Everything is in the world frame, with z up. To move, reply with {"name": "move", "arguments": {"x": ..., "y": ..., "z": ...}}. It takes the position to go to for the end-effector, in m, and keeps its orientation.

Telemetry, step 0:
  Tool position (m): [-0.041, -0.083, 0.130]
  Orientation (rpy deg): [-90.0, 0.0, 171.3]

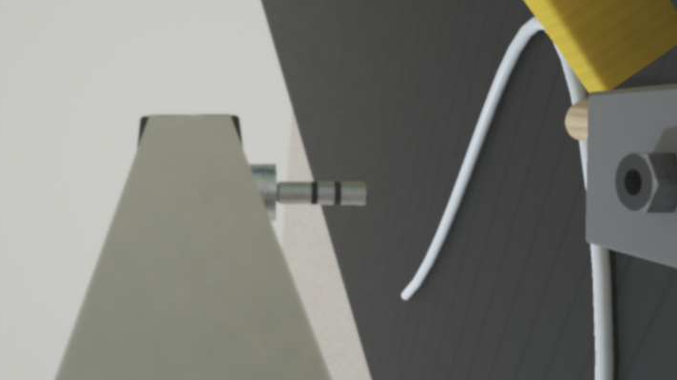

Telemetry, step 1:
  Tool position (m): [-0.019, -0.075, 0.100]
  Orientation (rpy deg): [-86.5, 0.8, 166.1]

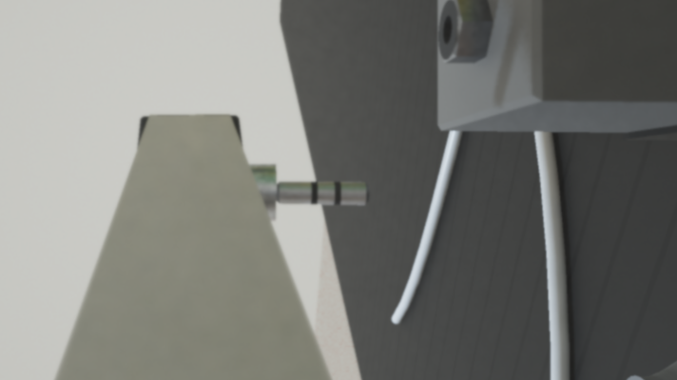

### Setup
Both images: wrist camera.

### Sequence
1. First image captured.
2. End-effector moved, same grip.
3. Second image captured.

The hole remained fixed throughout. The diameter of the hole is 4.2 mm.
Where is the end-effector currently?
[-0.019, -0.075, 0.100]
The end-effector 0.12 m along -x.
{"name": "move", "arguments": {"x": -0.139, "y": -0.075, "z": 0.100}}
